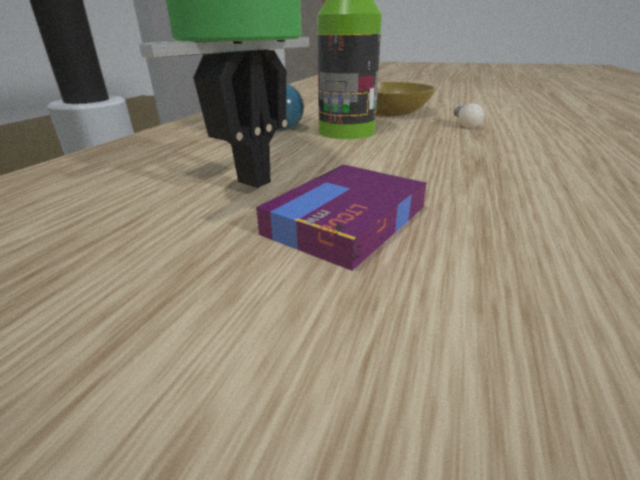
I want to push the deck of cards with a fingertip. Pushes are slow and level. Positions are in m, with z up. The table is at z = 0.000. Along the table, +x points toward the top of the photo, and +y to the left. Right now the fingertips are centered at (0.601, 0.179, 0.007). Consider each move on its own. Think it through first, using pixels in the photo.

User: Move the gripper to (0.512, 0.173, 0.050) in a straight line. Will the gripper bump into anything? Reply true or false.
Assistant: Path of the gripper's tip: (254, 182) to (225, 162)
Height above the table: 0.007 m to 0.050 m
Nothing is in the way.
Answer: false

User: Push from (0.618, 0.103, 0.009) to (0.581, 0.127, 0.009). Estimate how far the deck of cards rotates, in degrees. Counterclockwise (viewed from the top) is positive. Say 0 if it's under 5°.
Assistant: Center of mass: (346, 207)
Path: (362, 169) to (330, 188)
Looking along the push, its line passes 0.021 m right of the center of mass.
Pushing on the right turns it counterclockwise.
Answer: 14

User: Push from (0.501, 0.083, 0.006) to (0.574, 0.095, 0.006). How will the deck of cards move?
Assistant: Center of mass: (346, 207)
Path: (431, 262) to (381, 198)
Looking along the push, its line passes 0.026 m right of the center of mass.
Pushing on the right turns it counterclockwise.
Answer: It slides, and turns counterclockwise by about 25° (seen from above).
